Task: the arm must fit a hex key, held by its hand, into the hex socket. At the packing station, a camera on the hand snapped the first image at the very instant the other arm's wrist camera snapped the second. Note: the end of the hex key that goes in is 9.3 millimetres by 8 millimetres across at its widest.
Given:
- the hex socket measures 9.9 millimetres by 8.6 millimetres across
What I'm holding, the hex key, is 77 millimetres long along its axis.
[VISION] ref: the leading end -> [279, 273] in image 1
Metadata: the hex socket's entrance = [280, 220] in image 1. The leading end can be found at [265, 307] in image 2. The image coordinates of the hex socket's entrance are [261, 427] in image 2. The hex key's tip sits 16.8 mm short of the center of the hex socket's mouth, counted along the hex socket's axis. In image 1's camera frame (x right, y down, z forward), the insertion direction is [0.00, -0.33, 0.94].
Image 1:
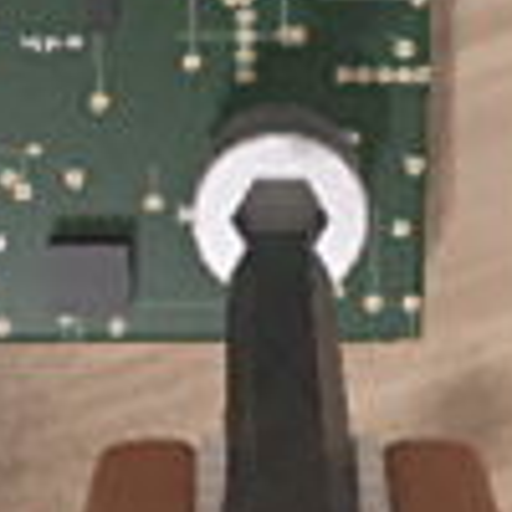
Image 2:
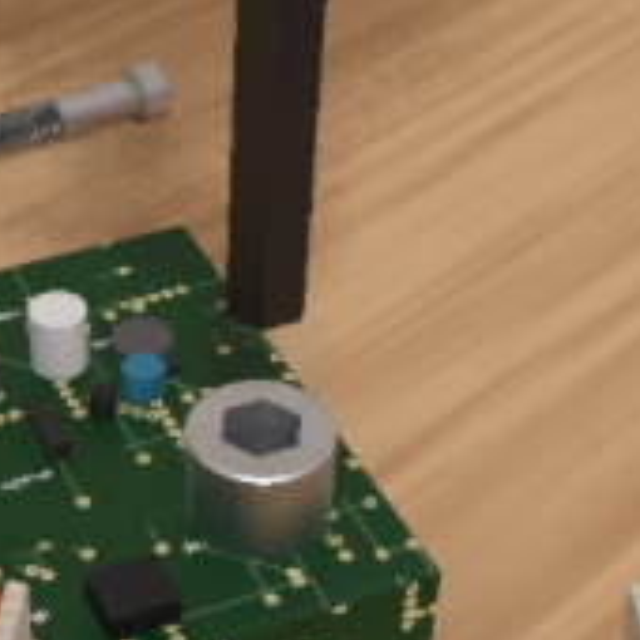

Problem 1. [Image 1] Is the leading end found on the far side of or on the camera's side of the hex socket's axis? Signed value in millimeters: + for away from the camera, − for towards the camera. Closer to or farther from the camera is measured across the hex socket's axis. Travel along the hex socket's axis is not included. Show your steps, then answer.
Image 1: leading end at [279, 273], hex socket at [280, 220]
Image 2: leading end at [265, 307], hex socket at [261, 427]
Let g be the gap along the axis, d the offset away from image 1's camera, and s the offset to the right in image 1
s ≈ -0.2 mm
In image 1 it looks 4.7 mm out along the axis: 0.28 g + 0.96 d = 4.7
In image 2 it looks 12.4 mm out along the axis: 0.75 g - 0.58 d + 0.33 s = 12.4
Solving: g = 16.7 mm, d = 0.0 mm
Answer: 0.0
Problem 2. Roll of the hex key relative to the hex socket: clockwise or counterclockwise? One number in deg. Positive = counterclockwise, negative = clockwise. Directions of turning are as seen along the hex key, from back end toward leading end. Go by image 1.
0
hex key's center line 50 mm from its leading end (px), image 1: [290, 493]
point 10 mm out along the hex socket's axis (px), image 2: [264, 357]
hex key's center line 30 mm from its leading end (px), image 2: [279, 51]
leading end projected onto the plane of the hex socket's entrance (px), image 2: [259, 428]
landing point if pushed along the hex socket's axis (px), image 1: [277, 220]
